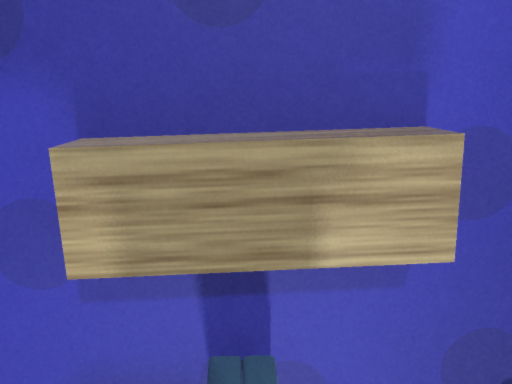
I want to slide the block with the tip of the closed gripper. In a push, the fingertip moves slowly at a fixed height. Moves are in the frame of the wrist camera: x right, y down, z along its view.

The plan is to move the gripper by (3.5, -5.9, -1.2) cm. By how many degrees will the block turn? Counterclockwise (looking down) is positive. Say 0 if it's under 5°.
37
